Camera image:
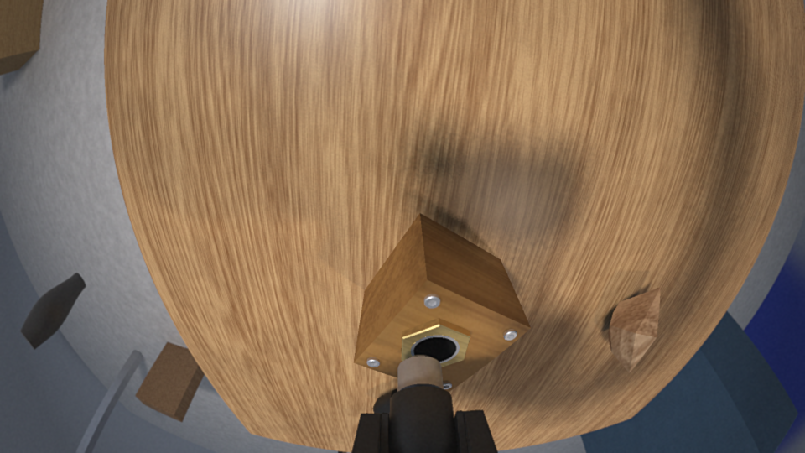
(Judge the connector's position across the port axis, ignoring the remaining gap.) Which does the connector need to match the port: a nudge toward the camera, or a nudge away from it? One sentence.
It needs a nudge toward the camera.

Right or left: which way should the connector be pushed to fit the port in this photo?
It should be pushed to the right.
